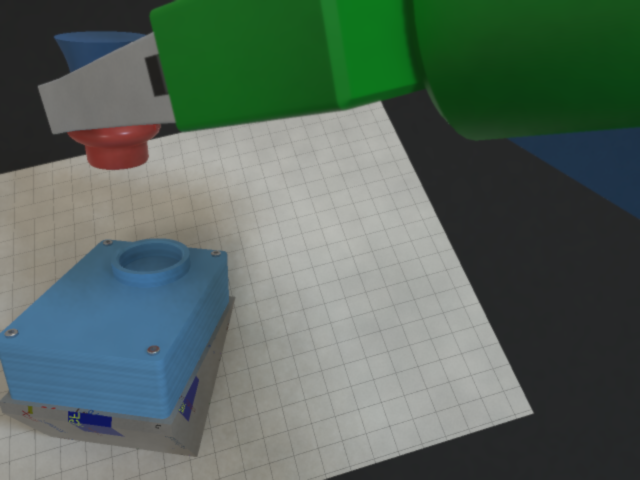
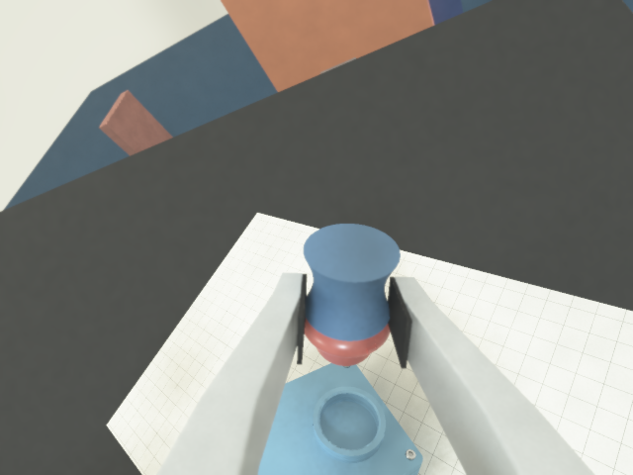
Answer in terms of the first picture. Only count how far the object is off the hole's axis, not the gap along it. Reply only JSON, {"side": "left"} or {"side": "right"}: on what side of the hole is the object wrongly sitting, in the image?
{"side": "left"}

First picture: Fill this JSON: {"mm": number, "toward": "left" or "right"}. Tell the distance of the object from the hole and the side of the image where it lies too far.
{"mm": 9, "toward": "left"}

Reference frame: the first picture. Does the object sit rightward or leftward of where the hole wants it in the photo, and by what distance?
Leftward, 9 mm

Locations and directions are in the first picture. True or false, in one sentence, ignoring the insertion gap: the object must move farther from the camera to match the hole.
False, it must not move farther from the camera.

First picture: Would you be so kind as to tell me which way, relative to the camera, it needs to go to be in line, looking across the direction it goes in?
Toward the camera
